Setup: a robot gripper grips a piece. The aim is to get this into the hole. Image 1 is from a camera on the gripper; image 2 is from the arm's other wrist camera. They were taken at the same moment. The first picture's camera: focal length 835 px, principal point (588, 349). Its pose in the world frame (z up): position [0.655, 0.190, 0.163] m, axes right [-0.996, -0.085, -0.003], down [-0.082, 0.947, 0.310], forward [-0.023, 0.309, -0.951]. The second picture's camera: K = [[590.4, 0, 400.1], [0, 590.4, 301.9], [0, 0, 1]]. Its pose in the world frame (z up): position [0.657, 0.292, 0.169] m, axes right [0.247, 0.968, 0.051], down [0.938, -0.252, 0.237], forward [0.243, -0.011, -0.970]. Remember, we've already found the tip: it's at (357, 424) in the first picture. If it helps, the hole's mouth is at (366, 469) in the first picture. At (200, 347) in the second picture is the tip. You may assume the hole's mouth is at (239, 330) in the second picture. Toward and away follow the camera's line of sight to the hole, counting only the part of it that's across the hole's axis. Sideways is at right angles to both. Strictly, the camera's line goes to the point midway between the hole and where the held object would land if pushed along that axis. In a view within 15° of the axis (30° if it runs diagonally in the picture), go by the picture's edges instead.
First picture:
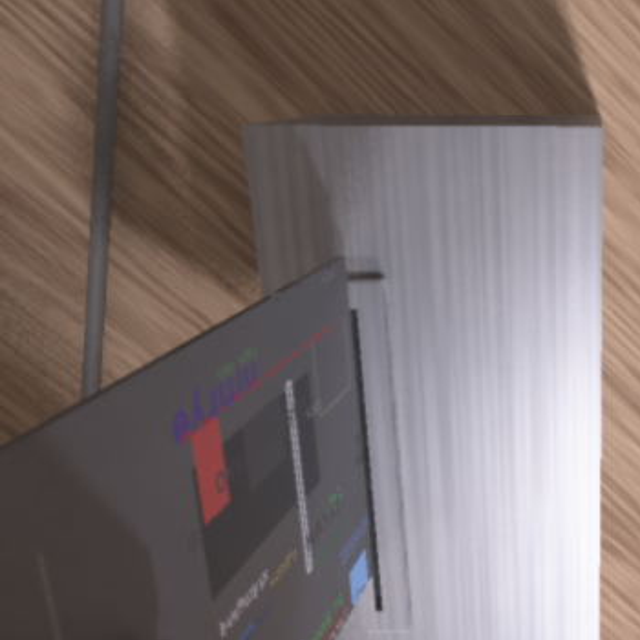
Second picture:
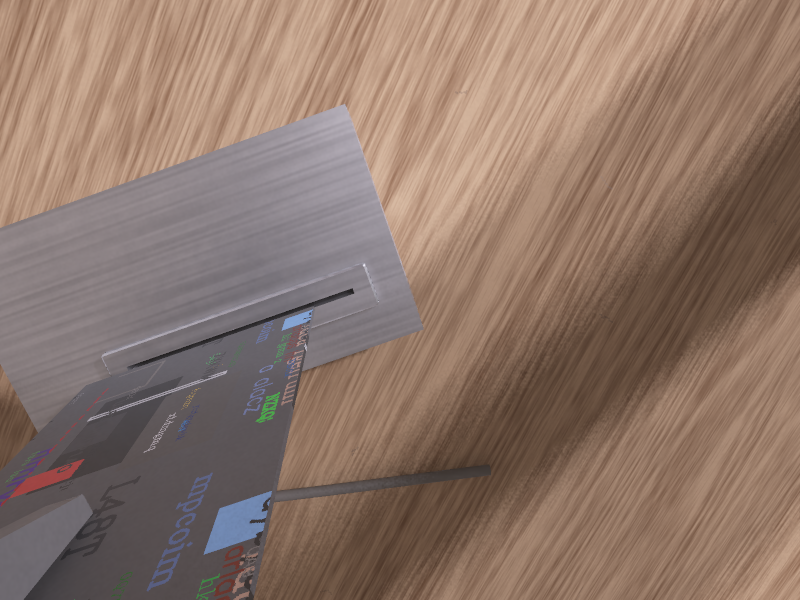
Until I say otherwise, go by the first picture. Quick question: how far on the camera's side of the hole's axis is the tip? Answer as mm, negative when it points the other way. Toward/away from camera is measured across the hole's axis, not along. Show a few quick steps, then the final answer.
The first picture: tip at (357, 424), hole at (366, 469)
The second picture: tip at (200, 347), hole at (239, 330)
Let g be the gap along the axis, d the offset away from the first picture's camera, and s the offset to the right in the first picture
s ≈ -5.0 mm
In the first picture it looks -5.5 mm out along the axis: 0.5 g + 0.87 d + 0.03 s = -5.5
In the second picture it looks 8.0 mm out along the axis: 0.35 g - 0.39 d - 0.85 s = 8.0
Solving: g = 2.4 mm, d = -7.5 mm
Answer: 7.5

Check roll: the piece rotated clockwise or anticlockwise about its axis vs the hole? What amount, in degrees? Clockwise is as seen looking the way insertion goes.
0°

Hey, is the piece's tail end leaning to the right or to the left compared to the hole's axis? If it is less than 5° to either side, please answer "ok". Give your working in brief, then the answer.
Tip at (357, 424)
50 mm back along its center line: (191, 618)
If it were straight, that would be at (225, 620)
The difference has a component of 30.5 px to the left
At about 10.18 px/mm, that's 30.5 / 10.18 = 3.0 mm
Its tail end leans asin(3.0 / 50) = 3° that way, so its tip points to the right
Answer: ok

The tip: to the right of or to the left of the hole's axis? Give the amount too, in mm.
left, 5.0 mm
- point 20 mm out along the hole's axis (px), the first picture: (330, 532)
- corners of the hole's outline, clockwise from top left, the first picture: (349, 314), (357, 314), (382, 606), (374, 606)
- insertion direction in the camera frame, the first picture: [0.00, -0.31, 0.95]
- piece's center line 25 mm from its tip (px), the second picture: (165, 398)
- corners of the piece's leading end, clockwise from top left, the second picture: (92, 382), (307, 307), (309, 311), (94, 386)
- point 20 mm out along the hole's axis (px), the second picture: (217, 359)
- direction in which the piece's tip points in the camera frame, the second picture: [-0.07, -0.30, 0.95]
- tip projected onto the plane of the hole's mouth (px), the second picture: (203, 344)
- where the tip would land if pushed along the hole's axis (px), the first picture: (361, 418)
